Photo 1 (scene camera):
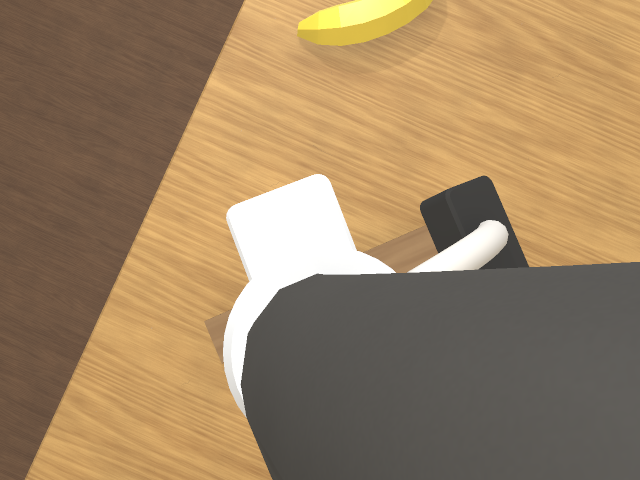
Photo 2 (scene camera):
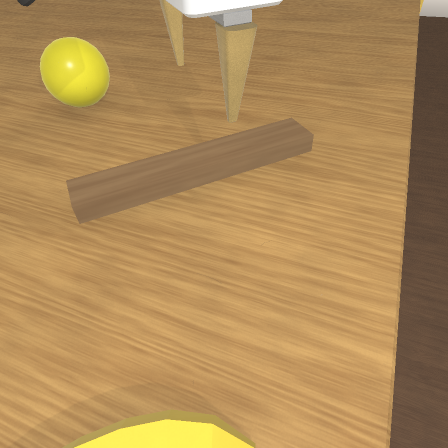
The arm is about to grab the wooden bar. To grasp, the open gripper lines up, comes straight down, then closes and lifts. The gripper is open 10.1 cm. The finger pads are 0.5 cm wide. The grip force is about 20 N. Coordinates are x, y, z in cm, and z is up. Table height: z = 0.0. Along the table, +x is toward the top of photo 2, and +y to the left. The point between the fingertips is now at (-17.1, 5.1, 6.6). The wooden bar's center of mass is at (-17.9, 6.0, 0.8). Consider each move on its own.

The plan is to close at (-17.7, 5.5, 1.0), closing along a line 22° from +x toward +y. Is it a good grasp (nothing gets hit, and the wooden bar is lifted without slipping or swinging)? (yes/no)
yes

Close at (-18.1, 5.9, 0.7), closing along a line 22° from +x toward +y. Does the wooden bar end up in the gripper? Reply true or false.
true

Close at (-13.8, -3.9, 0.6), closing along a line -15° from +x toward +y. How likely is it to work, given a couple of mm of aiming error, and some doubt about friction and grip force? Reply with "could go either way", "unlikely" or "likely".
unlikely

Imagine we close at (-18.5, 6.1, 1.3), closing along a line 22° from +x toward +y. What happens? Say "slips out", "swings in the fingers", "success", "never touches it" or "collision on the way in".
success

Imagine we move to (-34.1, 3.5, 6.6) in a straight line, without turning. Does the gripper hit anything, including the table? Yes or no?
No

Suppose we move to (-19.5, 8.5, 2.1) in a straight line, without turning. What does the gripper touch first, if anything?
Nothing
